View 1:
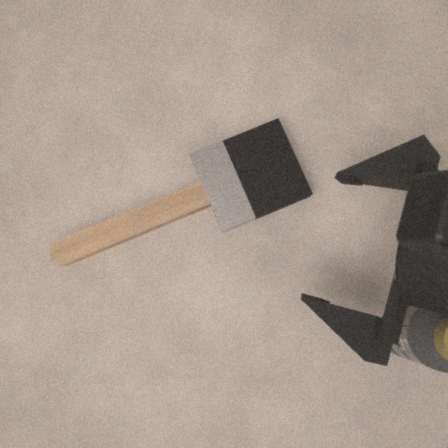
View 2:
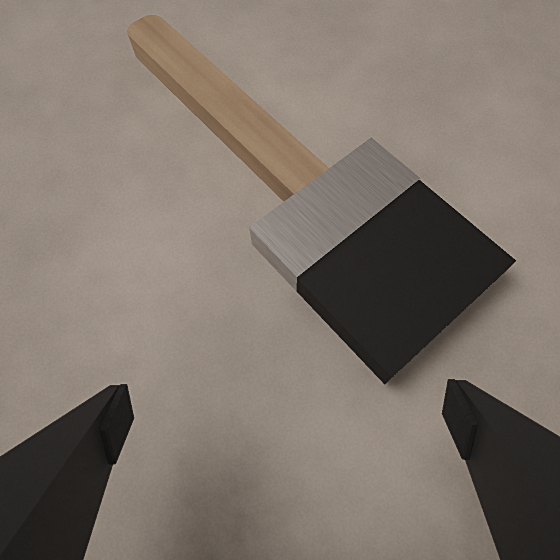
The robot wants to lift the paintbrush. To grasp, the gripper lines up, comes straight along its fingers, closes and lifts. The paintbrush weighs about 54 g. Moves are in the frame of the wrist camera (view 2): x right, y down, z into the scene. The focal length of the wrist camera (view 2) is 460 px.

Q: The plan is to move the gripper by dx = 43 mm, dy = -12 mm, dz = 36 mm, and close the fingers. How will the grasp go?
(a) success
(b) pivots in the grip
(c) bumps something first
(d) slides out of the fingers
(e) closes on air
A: d

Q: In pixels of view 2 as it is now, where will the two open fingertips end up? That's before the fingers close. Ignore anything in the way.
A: (298, 335) and (537, 331)

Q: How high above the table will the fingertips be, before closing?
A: 11 mm

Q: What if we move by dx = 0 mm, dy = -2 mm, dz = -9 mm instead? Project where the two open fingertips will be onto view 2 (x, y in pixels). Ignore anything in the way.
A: (118, 403) and (458, 399)

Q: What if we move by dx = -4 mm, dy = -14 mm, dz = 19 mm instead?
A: (139, 334) and (407, 329)
